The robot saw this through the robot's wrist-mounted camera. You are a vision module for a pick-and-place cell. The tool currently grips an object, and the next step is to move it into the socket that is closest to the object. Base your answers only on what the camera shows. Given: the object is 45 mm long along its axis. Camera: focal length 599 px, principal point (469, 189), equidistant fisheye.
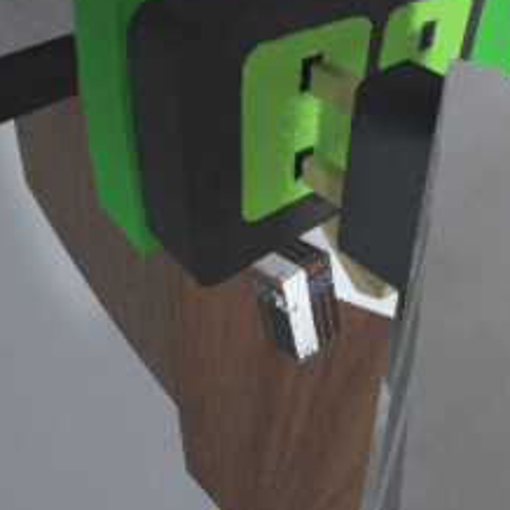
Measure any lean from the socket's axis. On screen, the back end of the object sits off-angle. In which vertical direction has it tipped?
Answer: Up

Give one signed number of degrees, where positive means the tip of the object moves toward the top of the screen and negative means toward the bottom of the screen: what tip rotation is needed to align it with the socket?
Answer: 2.1

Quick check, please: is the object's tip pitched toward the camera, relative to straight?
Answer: Yes
